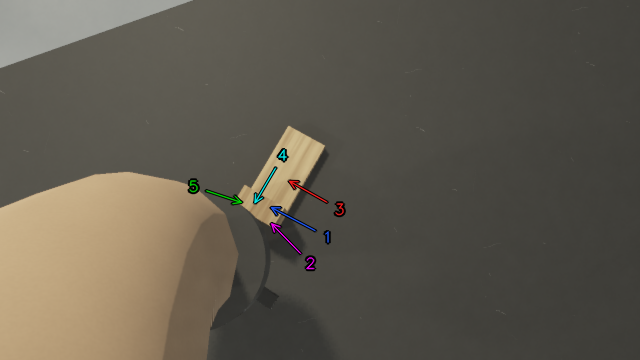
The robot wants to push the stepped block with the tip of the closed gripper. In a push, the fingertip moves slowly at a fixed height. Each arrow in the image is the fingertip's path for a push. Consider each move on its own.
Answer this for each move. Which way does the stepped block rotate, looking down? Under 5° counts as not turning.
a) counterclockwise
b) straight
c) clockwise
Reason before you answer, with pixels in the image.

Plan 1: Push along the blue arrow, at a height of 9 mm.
Center of mass: (274, 189)
Path: (315, 230) to (271, 207)
Looking along the push, its line passes 15 mm left of the center of mass.
Pushing on the left turns it clockwise.
Answer: c

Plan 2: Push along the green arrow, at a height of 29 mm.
Center of mass: (274, 189)
Path: (206, 190) to (241, 202)
Looking along the push, its line passes 20 mm right of the center of mass.
Pushing on the right turns it counterclockwise.
Answer: a

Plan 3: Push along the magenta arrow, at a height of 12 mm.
Center of mass: (274, 189)
Path: (300, 253) to (271, 223)
Looking along the push, its line passes 22 mm left of the center of mass.
Pushing on the left turns it clockwise.
Answer: c
